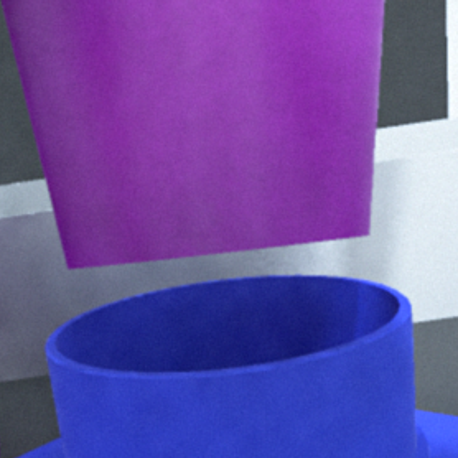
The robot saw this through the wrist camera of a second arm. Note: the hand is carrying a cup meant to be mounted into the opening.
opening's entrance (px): (222, 316)
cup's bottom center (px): (215, 252)
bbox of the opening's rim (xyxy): [55, 276, 399, 372]
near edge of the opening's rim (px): (228, 368)
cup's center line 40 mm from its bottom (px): (193, 14)
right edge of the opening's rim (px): (396, 296)
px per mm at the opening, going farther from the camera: 1.4
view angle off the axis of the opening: 76 deg
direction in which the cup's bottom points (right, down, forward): [0.11, 0.98, 0.16]
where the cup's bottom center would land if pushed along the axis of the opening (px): (222, 315)
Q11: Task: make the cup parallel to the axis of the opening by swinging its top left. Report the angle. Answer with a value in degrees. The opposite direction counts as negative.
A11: 1
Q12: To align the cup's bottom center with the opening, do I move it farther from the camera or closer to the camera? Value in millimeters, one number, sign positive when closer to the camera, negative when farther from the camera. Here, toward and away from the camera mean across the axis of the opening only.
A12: 1.0
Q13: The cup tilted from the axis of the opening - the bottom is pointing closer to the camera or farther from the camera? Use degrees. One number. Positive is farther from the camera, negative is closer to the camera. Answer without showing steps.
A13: -10
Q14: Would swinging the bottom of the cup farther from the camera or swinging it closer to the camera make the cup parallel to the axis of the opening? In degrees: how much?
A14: farther, 10 deg
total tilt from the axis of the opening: 10 deg
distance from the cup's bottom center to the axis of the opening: 1.0 mm
